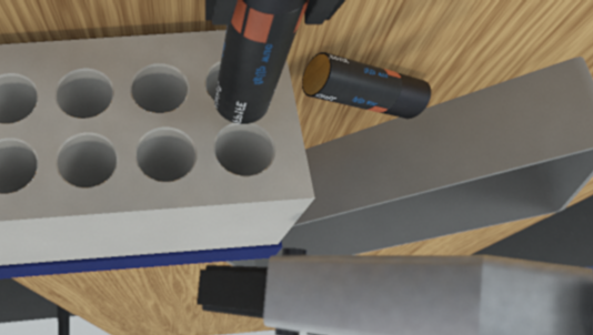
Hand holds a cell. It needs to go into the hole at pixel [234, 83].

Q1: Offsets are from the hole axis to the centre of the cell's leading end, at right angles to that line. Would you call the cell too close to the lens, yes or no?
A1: Yes
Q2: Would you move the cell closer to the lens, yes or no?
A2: No
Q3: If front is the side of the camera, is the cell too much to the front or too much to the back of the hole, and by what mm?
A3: Too much to the front, 17 mm.
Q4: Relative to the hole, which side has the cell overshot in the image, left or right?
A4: Right
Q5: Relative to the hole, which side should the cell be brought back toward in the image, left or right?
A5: Left
